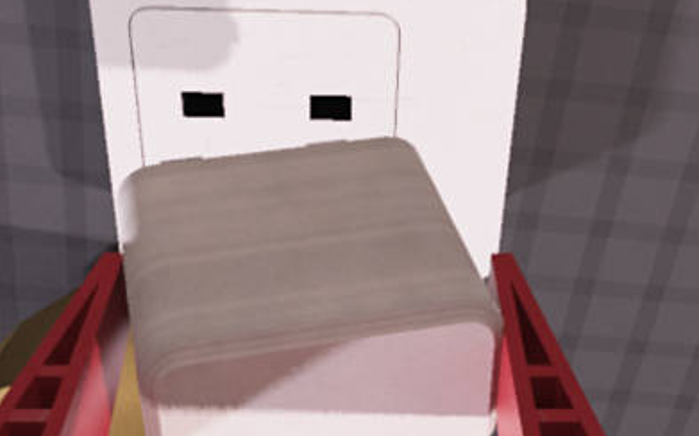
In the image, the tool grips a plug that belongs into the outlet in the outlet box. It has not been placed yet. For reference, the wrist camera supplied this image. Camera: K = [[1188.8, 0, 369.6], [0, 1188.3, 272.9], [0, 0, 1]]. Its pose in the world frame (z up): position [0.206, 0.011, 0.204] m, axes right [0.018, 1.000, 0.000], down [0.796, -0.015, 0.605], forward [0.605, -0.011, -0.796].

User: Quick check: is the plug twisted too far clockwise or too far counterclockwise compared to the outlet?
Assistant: counterclockwise

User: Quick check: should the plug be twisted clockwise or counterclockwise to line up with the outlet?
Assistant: clockwise

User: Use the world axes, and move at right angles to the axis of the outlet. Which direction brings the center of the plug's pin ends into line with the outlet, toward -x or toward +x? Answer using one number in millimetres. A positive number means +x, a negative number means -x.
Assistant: +6.0

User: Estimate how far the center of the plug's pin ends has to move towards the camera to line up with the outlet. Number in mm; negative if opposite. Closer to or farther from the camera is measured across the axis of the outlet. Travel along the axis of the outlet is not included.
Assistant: -6.0

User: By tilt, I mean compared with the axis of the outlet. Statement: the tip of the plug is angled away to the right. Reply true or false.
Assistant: false

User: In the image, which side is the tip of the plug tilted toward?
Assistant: Left

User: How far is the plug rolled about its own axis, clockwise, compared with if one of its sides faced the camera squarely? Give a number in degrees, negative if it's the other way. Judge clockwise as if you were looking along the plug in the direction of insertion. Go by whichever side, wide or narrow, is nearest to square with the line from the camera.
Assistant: +10.8

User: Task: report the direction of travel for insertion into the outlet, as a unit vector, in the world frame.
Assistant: [0.00, 0.00, -1.00]

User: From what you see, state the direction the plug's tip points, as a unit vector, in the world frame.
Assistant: [-0.01, -0.23, -0.97]

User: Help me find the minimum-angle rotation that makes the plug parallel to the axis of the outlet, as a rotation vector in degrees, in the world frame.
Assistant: [13, 0, 0]

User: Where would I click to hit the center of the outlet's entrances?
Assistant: [266, 106]

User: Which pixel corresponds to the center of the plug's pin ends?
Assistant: [254, 159]

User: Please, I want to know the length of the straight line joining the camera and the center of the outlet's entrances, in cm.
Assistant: 20.8 cm

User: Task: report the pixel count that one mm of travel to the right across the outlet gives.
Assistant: 5.8

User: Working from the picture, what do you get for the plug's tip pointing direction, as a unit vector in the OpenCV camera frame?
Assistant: [-0.23, -0.59, 0.77]

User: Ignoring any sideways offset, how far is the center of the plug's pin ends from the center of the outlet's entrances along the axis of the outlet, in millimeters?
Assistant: 26.9 mm

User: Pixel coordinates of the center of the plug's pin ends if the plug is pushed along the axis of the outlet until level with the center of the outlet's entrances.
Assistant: [266, 75]

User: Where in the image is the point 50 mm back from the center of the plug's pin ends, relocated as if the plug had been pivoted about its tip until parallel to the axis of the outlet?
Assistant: [222, 382]
